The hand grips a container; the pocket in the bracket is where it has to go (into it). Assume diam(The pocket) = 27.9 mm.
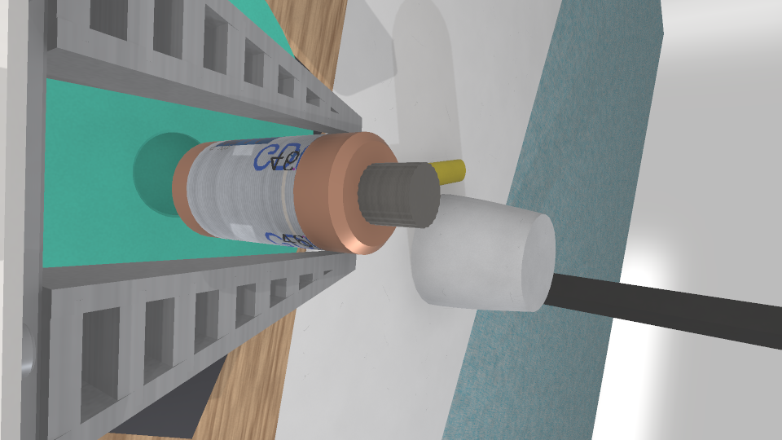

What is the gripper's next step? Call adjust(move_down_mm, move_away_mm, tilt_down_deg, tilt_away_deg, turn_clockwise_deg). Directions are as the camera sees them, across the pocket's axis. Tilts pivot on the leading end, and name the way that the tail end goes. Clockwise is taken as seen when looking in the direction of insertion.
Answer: adjust(-4.2, 7.7, 1, -4, 0)
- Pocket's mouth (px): x=178, y=174
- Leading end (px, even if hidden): x=212, y=189
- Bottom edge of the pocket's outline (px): x=177, y=215
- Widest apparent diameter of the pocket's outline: 84 px
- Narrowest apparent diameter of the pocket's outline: 80 px
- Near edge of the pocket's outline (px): x=135, y=171
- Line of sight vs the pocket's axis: 28 degrees
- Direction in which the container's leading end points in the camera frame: [-0.84, -0.05, 0.54]
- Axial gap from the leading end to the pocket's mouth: 33 mm
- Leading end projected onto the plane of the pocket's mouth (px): x=155, y=185
